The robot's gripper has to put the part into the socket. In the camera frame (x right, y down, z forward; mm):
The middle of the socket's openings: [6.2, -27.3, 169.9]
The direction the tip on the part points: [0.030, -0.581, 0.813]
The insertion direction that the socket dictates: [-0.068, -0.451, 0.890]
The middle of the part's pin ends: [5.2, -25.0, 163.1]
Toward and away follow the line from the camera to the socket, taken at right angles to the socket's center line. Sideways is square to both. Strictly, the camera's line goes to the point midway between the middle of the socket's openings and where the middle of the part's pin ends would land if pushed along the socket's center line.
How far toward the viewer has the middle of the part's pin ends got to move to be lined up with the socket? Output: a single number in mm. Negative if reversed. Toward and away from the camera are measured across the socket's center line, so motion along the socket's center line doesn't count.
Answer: -1
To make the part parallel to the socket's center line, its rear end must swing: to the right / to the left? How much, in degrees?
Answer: 8° right
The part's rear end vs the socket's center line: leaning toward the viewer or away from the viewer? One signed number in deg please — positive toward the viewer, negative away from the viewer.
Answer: -7
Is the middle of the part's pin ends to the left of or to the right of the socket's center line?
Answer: left
